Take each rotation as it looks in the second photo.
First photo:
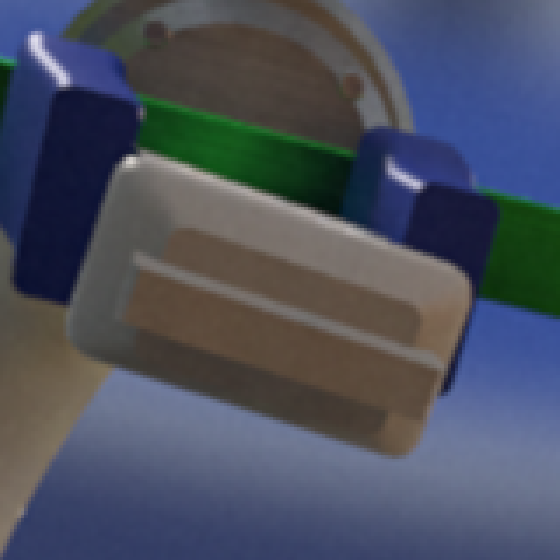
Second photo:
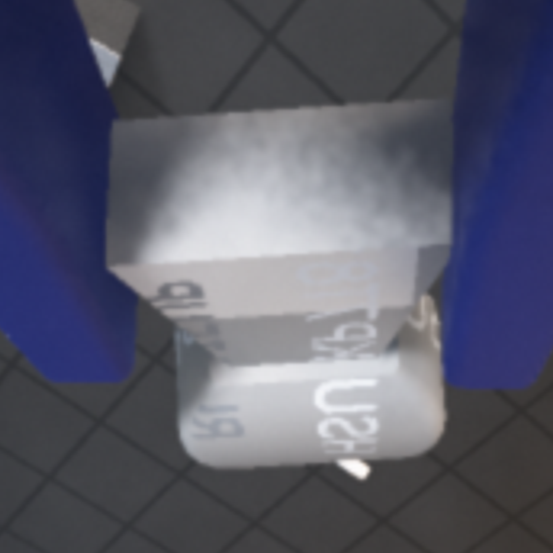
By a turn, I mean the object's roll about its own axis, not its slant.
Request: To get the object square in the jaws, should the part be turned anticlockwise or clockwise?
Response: clockwise
